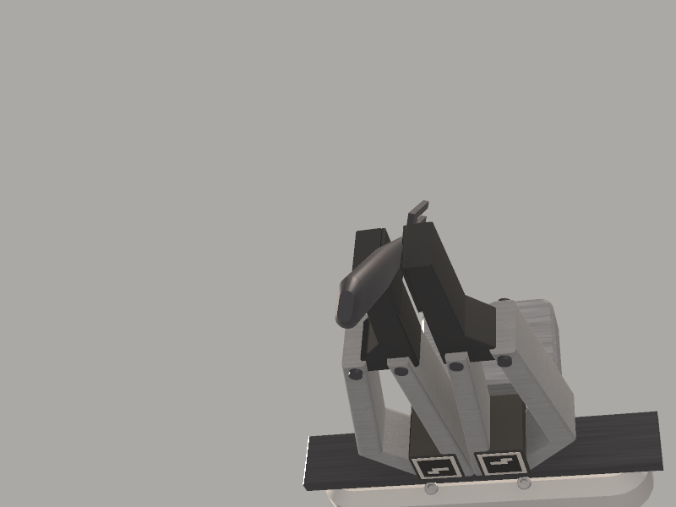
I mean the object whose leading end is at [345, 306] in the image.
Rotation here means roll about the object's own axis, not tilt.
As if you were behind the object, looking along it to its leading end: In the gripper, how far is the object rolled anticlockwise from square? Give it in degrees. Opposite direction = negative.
17
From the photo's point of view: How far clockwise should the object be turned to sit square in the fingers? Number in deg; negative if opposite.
-17
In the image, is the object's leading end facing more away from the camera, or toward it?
toward
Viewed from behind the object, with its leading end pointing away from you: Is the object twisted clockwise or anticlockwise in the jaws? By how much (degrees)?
anticlockwise, 17 degrees
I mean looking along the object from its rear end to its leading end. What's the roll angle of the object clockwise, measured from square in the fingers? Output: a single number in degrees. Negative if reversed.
-17
